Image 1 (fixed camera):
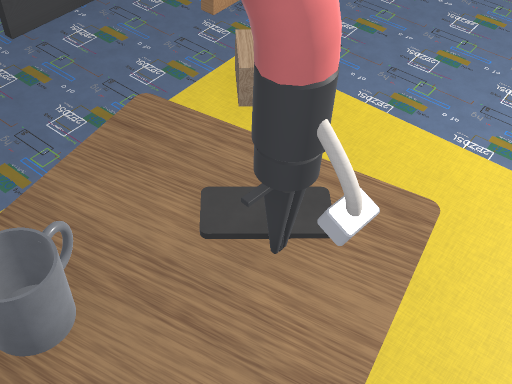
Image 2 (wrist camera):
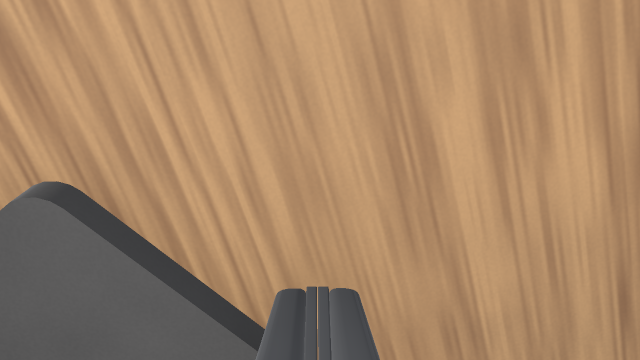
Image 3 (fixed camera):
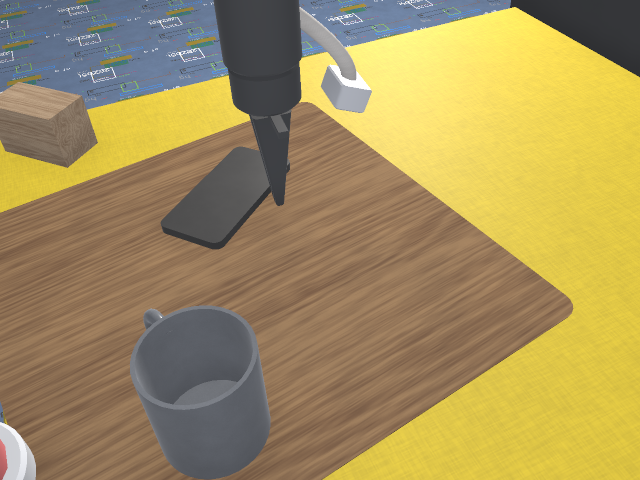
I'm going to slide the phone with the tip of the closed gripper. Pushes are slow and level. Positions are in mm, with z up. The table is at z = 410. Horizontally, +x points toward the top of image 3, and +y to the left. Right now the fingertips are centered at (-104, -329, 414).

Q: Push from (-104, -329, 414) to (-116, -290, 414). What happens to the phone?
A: It slides, and turns clockwise by about 15° (seen from above).
